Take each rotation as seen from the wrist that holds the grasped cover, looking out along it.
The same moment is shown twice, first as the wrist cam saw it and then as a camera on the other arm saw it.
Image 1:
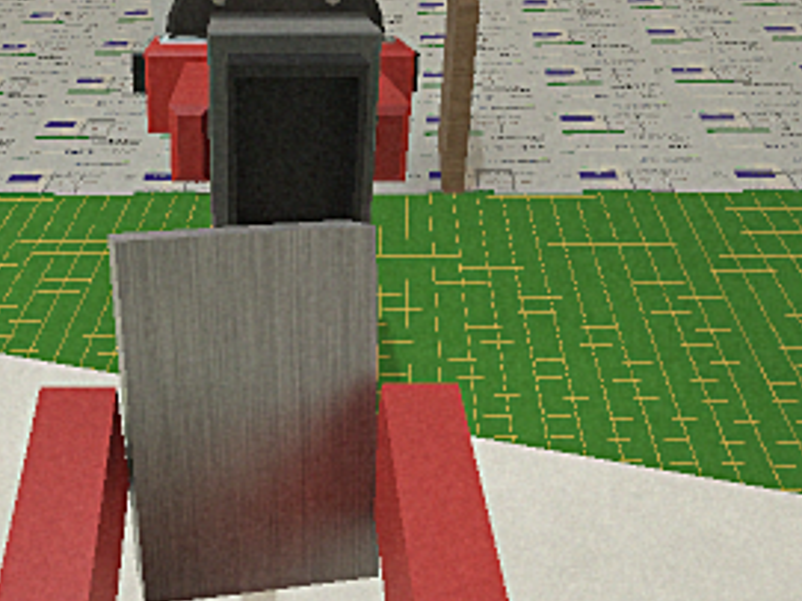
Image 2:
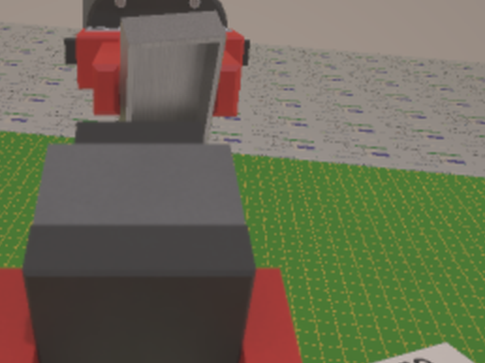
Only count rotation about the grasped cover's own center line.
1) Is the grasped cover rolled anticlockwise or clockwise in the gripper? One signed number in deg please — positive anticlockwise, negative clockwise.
+2.2
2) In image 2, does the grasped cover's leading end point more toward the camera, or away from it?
Toward
